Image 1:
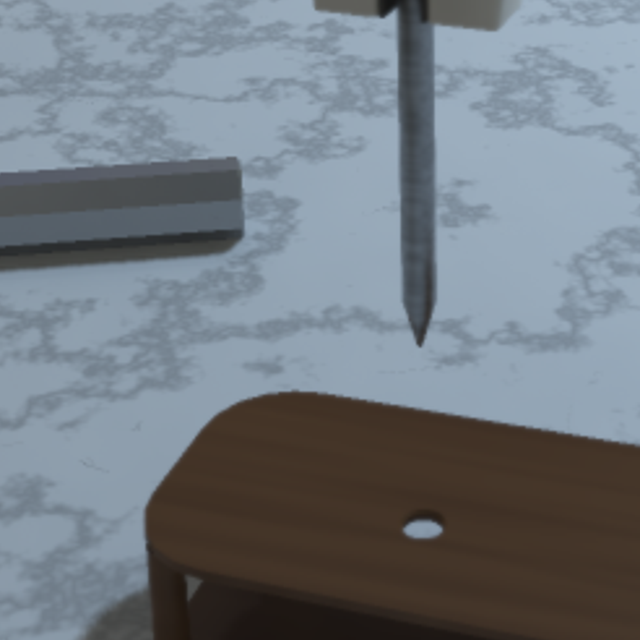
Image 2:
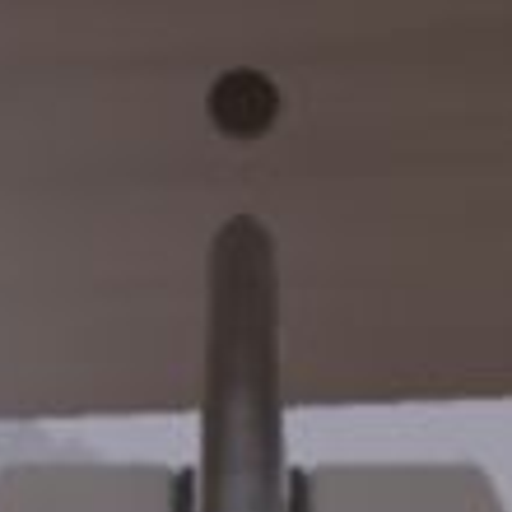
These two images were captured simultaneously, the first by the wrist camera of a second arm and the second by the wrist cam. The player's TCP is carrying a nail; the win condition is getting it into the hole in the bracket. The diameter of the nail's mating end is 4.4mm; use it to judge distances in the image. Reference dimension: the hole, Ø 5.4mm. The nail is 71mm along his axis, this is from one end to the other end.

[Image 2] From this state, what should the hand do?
It's lined up and straight, so guide it straight in.
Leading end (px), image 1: (420, 345)
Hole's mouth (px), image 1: (422, 523)
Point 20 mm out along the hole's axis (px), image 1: (421, 393)
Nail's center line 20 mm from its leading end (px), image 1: (418, 204)
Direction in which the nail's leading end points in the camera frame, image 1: [0.01, 0.94, 0.34]
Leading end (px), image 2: (242, 216)
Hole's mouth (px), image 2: (244, 103)
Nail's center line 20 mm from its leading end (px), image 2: (242, 333)
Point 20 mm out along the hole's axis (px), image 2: (244, 186)
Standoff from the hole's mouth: 27.4 mm
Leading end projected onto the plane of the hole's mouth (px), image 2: (242, 97)
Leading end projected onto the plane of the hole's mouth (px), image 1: (422, 525)
